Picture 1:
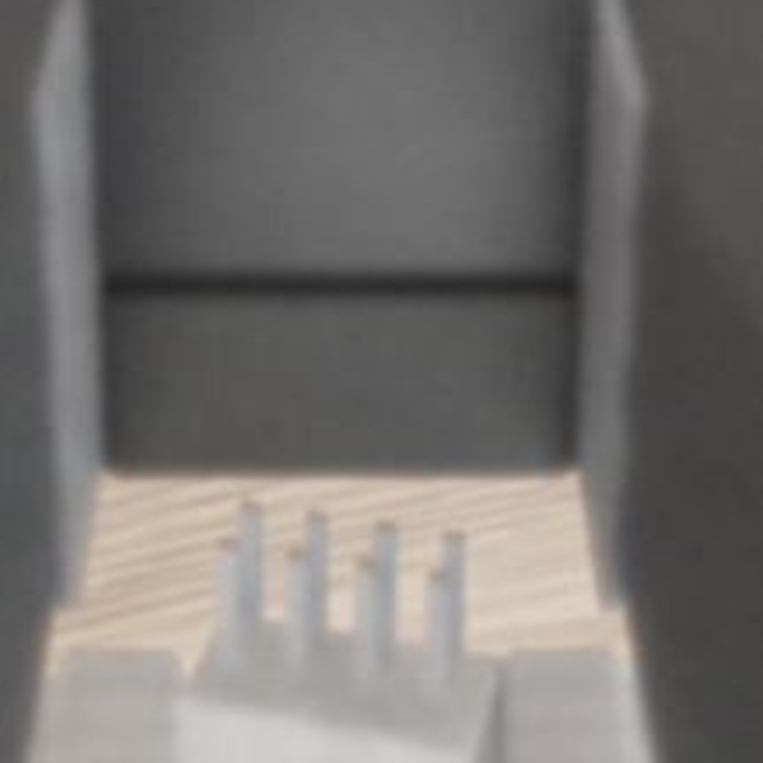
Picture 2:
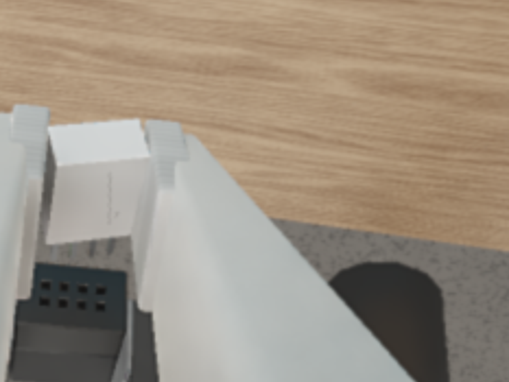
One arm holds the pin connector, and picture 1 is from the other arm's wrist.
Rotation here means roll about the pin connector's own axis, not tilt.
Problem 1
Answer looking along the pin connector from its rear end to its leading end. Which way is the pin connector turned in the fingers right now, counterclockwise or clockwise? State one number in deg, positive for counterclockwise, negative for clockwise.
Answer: 15

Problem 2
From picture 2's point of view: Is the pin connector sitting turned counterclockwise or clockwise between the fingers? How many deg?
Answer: counterclockwise, 15°

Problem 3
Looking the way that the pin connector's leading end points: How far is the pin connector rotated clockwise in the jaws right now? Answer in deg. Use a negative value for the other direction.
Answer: -15

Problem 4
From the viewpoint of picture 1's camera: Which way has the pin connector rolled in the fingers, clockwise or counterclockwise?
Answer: clockwise
